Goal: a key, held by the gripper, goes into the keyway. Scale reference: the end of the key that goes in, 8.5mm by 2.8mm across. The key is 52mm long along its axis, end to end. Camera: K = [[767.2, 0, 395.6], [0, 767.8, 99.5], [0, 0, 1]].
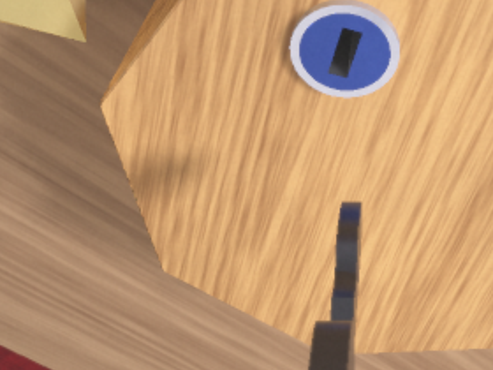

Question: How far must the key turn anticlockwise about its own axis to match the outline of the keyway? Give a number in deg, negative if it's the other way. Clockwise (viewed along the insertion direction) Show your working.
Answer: Across its leading end, its midline runs from (342,208) to (361,208)
Matched to the keyway, that would run from (342,205) to (361,210)
So it's rolled about 17° anticlockwise
Answer: -17
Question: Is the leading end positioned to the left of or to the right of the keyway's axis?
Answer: Right
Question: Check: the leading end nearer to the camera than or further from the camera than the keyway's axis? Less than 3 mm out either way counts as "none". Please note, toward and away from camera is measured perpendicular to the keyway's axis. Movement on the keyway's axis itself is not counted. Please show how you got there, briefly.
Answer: Leading end at (352,208), keyway at (344,53)
Gap along the axis ≈ 23.0 mm
Pushed straight in, it lands at (360,111)
Its miss has a component of 56.0 px further from the camera
Scale that way ≈ 5.04 px/mm
Offset = 56.0 / 5.04 = 11.1 mm
Answer: Further
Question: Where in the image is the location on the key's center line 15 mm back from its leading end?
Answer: (345,291)
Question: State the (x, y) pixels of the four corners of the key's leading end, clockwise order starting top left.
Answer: (342,201), (361,201), (361,214), (342,214)
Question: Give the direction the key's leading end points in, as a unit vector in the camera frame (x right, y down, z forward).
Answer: [0.01, -0.59, 0.81]
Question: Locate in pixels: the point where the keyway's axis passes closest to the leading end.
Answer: (333,146)
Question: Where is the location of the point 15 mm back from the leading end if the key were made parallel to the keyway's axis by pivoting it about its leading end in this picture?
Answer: (345,291)
